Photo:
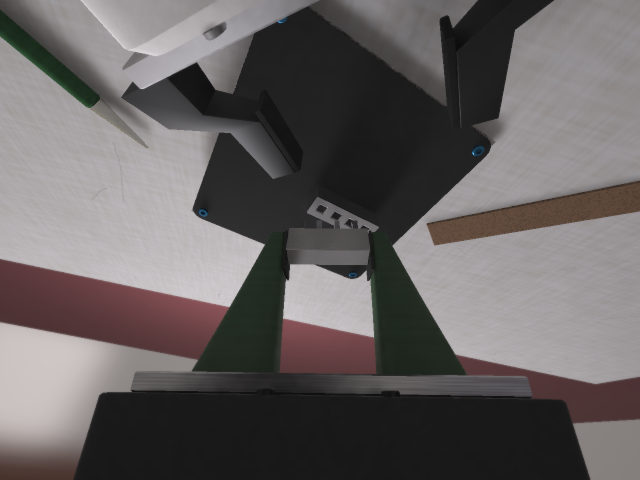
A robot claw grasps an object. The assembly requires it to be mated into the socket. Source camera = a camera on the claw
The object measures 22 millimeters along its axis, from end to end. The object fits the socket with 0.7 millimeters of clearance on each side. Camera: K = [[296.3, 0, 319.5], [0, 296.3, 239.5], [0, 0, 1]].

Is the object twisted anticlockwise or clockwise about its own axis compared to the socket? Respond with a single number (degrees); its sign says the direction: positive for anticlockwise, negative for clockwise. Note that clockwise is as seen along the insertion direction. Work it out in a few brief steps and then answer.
Across its leading end, its midline runs from [299, 222] to [357, 222]
Matched to the socket, that would run from [302, 210] to [352, 233]
So it's rolled about 31° anticlockwise
Final answer: 31

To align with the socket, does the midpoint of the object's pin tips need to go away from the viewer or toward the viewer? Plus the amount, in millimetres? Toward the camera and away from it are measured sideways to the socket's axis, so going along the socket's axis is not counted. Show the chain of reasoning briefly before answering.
Leading end at [328, 222], socket at [343, 220]
Gap along the axis ≈ 4.5 mm
Pushed straight in, it lands at [328, 216]
Its miss has a component of 4.3 px toward the viewer
Scale that way ≈ 1.67 px/mm
Offset = 4.3 / 1.67 = 2.6 mm
Final answer: Away, 2.6 mm

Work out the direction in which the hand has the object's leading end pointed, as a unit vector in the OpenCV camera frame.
[0.02, -0.68, 0.73]

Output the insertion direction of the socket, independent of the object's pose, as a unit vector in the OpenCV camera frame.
[0.02, -0.68, 0.73]
